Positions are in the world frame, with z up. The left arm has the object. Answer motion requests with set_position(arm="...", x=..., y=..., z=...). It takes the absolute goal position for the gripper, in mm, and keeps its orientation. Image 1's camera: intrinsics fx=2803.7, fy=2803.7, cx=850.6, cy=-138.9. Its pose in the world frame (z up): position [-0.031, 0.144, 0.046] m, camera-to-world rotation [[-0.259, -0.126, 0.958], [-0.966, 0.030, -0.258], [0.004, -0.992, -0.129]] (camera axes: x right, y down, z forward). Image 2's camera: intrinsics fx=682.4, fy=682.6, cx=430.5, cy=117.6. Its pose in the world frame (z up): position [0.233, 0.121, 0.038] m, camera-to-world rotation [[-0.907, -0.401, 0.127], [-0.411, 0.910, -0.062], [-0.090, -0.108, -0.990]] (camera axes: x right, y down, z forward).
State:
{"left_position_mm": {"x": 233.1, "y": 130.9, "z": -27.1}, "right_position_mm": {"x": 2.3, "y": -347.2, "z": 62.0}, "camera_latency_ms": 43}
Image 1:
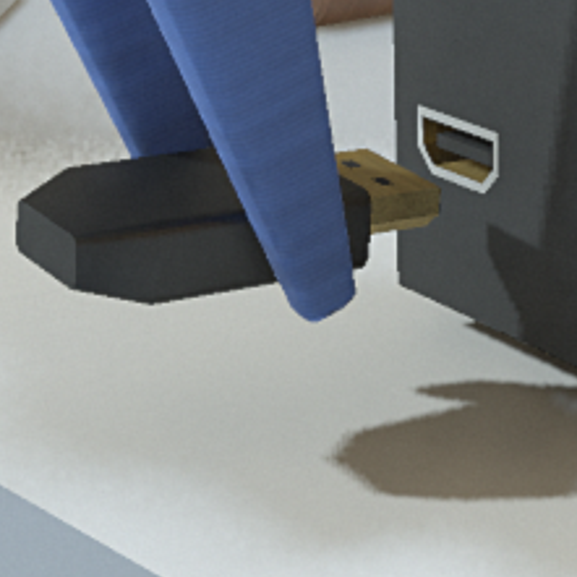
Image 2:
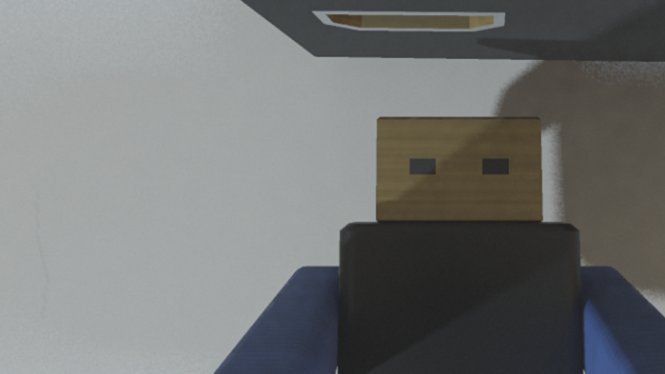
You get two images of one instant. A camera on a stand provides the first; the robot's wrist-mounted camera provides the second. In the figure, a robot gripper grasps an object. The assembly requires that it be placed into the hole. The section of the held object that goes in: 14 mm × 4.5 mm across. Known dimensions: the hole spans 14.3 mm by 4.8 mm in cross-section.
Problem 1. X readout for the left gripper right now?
233.1
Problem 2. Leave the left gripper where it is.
set_position(arm="left", x=233.1, y=130.9, z=-27.1)
